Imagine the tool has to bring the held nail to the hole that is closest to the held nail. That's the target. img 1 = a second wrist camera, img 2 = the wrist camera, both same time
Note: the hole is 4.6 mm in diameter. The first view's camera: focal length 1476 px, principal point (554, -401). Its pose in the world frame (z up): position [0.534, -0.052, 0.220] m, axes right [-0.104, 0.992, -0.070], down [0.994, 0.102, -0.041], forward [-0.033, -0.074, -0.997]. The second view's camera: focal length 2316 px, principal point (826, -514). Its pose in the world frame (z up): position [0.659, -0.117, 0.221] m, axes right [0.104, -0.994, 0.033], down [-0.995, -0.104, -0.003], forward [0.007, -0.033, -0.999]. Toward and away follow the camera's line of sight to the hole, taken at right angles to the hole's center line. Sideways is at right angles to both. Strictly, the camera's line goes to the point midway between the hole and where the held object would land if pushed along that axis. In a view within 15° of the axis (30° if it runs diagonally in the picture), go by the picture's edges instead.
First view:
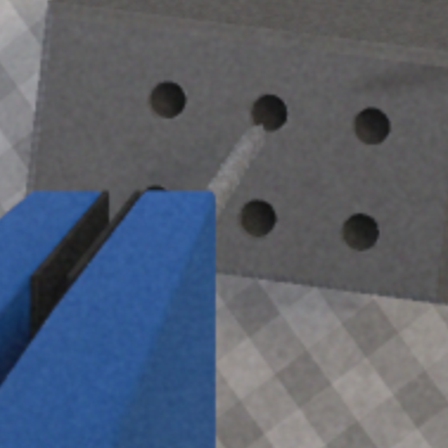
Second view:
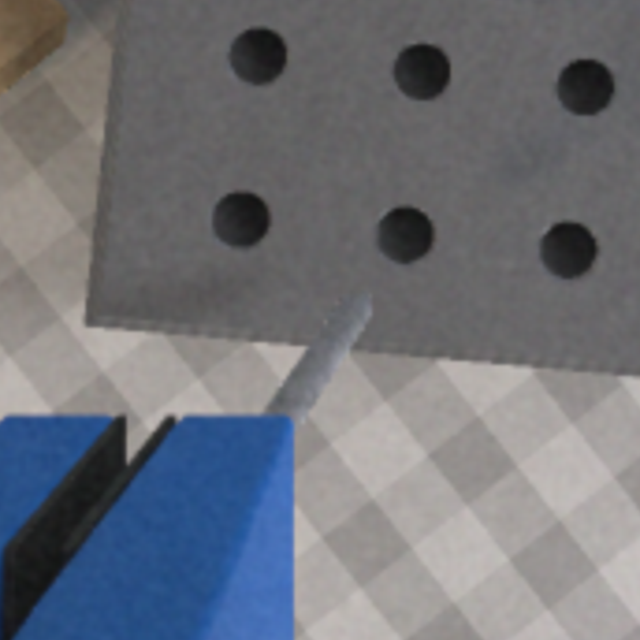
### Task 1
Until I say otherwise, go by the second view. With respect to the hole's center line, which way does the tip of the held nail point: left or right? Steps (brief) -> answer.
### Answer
Tip at (365, 292)
20 mm back along its center line: (302, 388)
If it were straight, that would be at (317, 393)
The difference has a component of 16.1 px left
At about 14.67 px/mm, that's 16.1 / 14.67 = 1.1 mm
Its rear end leans asin(1.1 / 20) = 3° that way, so its tip points right
=> right
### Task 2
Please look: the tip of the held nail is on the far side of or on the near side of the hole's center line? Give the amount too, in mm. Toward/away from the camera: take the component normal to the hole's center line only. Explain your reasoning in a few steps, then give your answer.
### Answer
The second view: tip at (365, 292), hole at (404, 236)
The first view: tip at (261, 126), hole at (268, 113)
Let g be the gap along the axis, d the offset away from the second view's camera, and s the offset to the right in the second view
s ≈ -0.8 mm
In the second view it looks 4.9 mm out along the axis: 0.33 g + 0.94 d + 0.01 s = 4.9
In the first view it looks 1.6 mm out along the axis: 0.38 g - 0.89 d + 0.25 s = 1.6
Solving: g = 9.3 mm, d = 2.0 mm
=> far side, 2.0 mm
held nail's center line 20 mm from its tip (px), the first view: (220, 188)
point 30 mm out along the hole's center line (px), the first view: (194, 200)
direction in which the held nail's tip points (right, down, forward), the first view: [0.02, 0.02, 1.00]
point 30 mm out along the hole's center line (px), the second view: (338, 377)
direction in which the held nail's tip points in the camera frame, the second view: [0.02, 0.02, 1.00]
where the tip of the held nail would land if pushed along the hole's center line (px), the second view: (384, 253)
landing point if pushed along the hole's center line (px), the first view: (281, 103)
